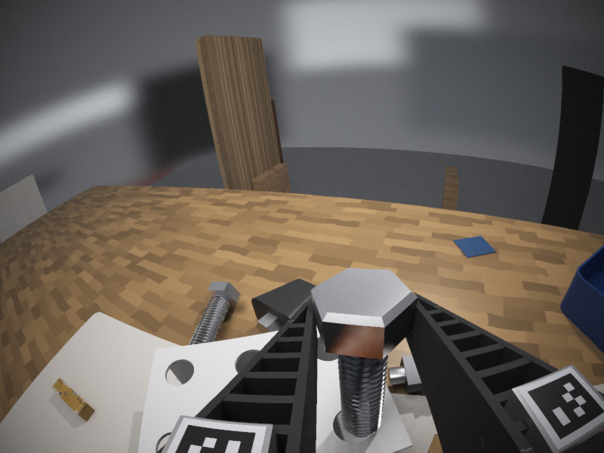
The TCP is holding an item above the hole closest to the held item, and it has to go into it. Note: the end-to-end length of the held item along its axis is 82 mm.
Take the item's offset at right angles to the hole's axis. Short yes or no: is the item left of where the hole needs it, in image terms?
No
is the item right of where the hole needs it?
yes
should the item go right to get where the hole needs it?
no
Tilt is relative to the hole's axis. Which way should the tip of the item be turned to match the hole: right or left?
Left
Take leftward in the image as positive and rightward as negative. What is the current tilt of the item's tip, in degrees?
-2°
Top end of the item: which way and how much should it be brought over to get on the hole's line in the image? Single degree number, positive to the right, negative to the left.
2°
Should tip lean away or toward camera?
away
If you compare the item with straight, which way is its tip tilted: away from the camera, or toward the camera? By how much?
Toward the camera, 9 degrees
